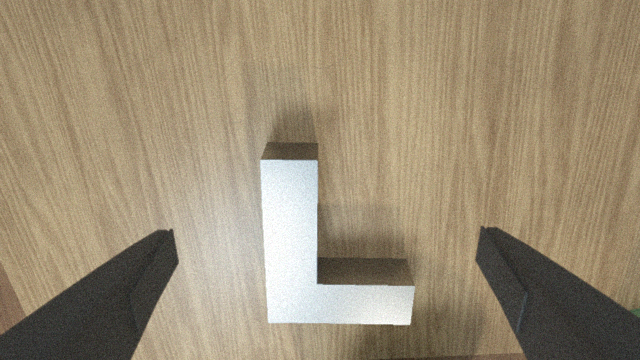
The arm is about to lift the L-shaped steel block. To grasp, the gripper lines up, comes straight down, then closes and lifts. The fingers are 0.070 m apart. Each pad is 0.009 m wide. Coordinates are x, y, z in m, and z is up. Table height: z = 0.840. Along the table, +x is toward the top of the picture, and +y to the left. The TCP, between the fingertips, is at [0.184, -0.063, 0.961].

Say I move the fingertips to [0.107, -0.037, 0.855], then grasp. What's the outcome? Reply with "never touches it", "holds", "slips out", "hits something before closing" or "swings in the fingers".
holds

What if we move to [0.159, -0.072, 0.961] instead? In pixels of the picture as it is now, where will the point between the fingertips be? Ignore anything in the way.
[360, 325]

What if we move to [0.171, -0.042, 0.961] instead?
[239, 286]

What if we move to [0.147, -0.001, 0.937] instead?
[133, 297]

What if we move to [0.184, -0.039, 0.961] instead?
[219, 244]

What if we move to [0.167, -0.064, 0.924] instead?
[325, 225]
